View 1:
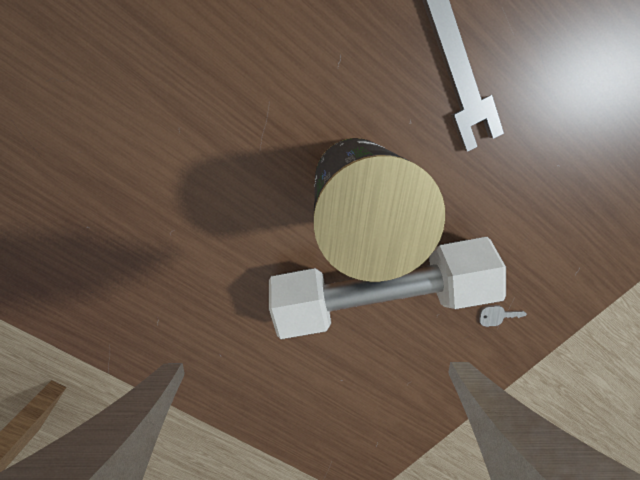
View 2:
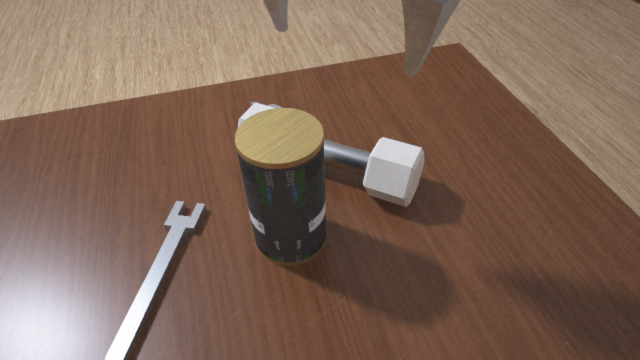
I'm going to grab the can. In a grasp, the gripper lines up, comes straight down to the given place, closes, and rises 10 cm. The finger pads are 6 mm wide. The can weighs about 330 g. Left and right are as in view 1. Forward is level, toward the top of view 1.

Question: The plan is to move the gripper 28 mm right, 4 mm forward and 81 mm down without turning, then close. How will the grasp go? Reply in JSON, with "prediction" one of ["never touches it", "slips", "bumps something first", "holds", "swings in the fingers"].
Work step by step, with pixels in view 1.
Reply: Open fingertips: [281, 263] and [444, 263]
Their height above the table: 103 mm
Way in: clear.
The fingers overlap it by 19 mm from their tips.
They meet a corner or a slope.
That's too steep for friction to hold.
Answer: {"prediction": "slips"}

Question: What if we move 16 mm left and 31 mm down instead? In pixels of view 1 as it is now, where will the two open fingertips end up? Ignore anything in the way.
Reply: [174, 318] and [388, 317]
